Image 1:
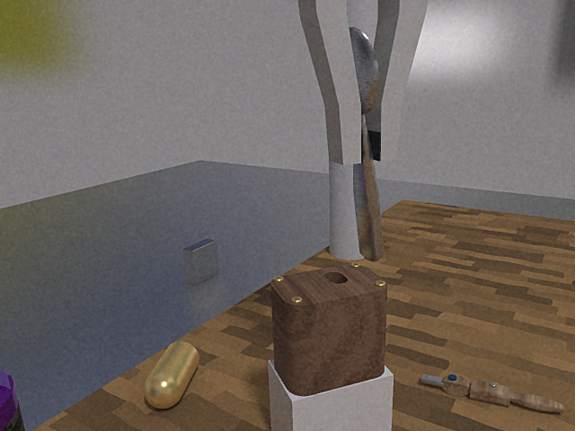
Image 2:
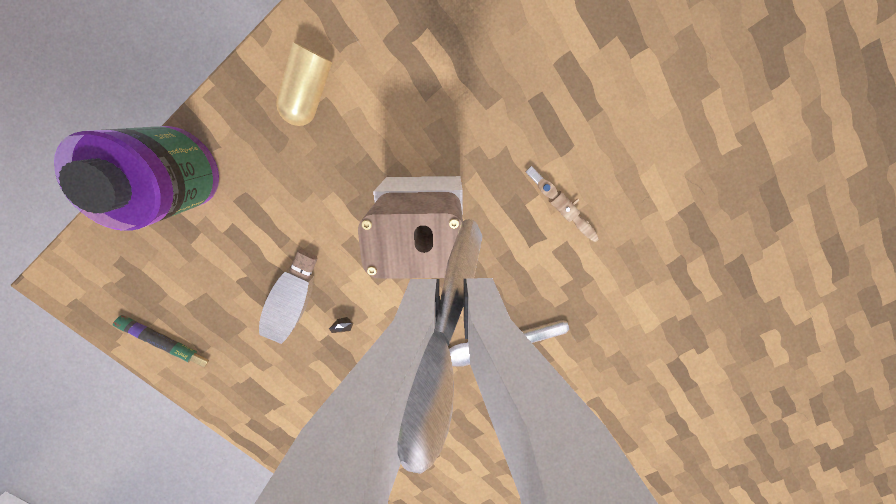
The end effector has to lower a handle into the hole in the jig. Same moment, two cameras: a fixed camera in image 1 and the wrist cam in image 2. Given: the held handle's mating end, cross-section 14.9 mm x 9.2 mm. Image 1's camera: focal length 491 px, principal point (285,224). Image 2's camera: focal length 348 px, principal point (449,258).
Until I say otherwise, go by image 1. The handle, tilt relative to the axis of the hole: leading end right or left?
right
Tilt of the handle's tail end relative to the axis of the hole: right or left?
left
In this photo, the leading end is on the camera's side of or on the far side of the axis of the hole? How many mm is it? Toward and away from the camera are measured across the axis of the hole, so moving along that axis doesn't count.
18.8 mm to the far side
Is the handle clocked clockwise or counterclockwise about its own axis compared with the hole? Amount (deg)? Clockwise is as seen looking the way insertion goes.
24 degrees counterclockwise
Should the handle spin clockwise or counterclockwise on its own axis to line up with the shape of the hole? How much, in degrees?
24 degrees clockwise
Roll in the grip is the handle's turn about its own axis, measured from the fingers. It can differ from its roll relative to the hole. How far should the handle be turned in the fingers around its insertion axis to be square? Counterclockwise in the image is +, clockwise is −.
-25°
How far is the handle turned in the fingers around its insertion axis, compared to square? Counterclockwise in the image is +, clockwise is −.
25°
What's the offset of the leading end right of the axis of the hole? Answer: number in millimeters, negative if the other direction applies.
+20.1
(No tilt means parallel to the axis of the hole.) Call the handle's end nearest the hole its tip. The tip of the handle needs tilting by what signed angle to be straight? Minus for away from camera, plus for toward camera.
+10°
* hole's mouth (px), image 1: (335,277)
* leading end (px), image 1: (372,258)
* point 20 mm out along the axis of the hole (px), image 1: (335,243)
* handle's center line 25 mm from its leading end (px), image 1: (368,220)
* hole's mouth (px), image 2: (423,239)
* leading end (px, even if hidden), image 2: (472,228)
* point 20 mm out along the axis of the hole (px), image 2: (420,253)
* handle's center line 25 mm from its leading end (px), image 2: (466,250)
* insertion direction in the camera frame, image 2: [0.00, -0.40, 0.92]
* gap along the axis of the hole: 4.3 mm
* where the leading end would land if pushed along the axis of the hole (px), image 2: (471,226)
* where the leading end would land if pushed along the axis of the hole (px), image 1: (371,265)
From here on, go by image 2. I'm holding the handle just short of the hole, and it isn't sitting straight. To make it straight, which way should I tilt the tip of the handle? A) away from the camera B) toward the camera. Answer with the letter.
A
